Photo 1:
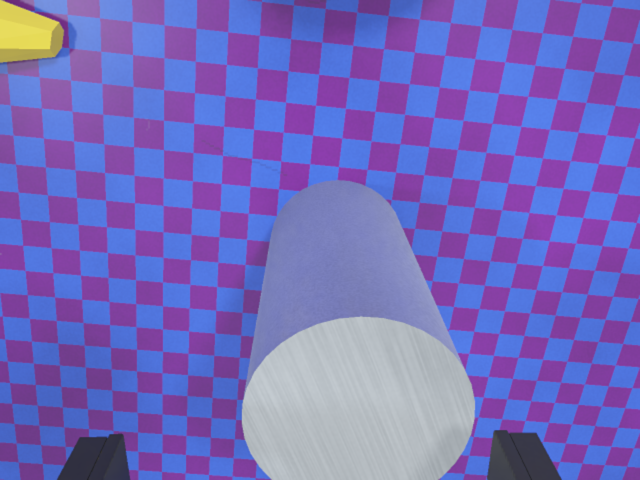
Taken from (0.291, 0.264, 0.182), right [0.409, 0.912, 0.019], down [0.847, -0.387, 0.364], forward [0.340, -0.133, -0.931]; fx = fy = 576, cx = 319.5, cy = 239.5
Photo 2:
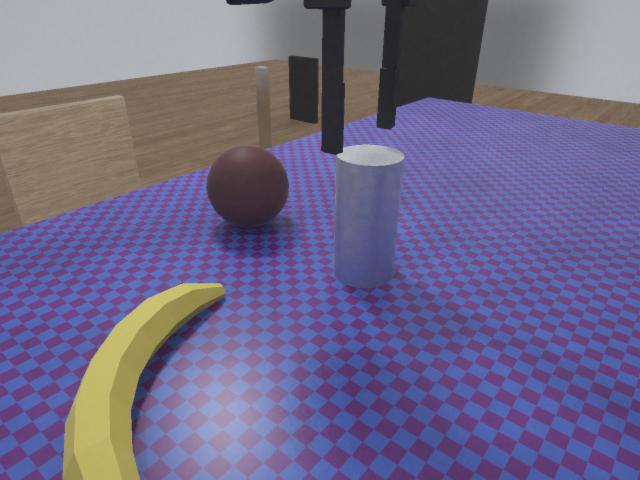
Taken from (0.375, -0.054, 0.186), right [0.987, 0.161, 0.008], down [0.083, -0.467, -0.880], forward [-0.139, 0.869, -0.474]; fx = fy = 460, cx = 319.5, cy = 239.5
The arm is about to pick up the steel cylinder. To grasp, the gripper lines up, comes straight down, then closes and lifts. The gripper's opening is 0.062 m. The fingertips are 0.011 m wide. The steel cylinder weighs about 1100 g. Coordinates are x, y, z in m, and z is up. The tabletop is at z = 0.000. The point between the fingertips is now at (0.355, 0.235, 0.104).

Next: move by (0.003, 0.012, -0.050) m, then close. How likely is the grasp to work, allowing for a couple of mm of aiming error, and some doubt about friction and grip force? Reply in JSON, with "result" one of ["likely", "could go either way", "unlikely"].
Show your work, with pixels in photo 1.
Open fingertips: (232, 307) and (478, 305)
Their height above the table: 0.054 m
Way in: clear.
The fingers overlap it by 0.038 m from their tips.
Width at the pads: 0.044 m
Once gripped, the pads press on it head-on.
Weight: about 1100 g
Center of mass: (344, 307), 0.005 m horizontally from the middle of where it's gripped
The pads can hold that.
Answer: {"result": "likely"}
